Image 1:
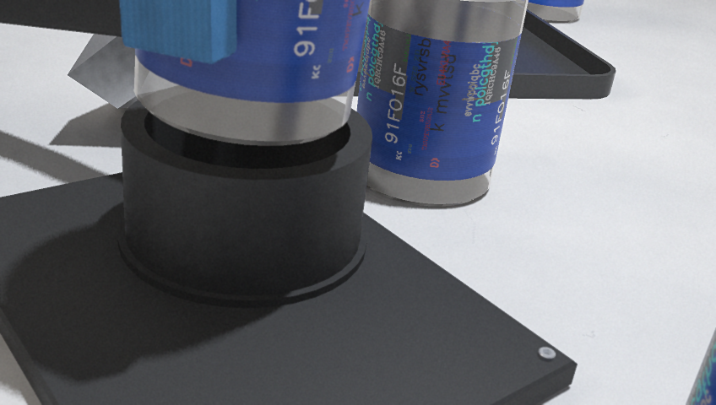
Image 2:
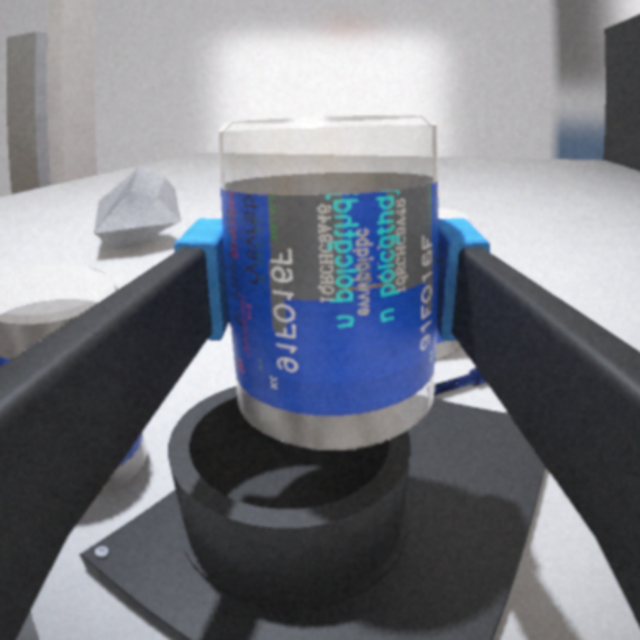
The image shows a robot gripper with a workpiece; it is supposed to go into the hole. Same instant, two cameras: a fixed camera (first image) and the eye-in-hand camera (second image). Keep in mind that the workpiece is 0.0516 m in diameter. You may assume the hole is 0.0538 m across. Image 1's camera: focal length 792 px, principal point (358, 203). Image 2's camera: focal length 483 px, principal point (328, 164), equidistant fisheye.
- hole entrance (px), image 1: (249, 123)
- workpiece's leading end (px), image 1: (243, 103)
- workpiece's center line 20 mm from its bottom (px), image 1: (252, 23)
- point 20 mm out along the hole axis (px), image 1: (252, 50)
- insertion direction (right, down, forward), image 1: [-0.10, 0.88, 0.47]
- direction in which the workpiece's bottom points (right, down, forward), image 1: [-0.17, 0.87, 0.46]
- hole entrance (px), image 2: (288, 439)
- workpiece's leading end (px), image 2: (335, 397)
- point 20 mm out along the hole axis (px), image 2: (285, 379)
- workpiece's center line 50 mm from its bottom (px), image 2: (330, 215)
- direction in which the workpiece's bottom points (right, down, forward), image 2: [0.03, 1.00, 0.06]
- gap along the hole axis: 11 mm
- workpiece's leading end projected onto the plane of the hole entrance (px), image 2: (335, 428)
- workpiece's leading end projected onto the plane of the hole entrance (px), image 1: (242, 144)
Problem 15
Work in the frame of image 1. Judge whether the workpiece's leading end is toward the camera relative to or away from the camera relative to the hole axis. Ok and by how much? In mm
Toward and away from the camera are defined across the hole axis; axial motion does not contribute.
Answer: toward, 14 mm
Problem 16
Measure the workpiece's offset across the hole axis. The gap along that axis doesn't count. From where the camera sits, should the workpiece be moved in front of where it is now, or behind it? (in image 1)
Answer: behind
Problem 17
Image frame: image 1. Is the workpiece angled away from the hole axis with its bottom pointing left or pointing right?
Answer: left
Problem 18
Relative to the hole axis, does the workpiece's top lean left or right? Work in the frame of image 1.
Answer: right
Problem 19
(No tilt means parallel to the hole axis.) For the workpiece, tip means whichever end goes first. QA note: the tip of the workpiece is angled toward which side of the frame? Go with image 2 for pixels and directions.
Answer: Right
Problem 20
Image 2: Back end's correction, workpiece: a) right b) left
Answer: a
